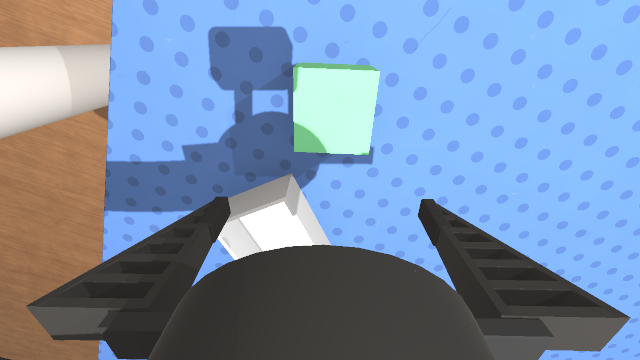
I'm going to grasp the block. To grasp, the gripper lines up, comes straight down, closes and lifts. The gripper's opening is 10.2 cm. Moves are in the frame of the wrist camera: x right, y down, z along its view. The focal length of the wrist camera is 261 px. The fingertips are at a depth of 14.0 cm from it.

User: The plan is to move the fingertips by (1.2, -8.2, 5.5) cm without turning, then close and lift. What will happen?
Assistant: The fingers miss it, and close on air.
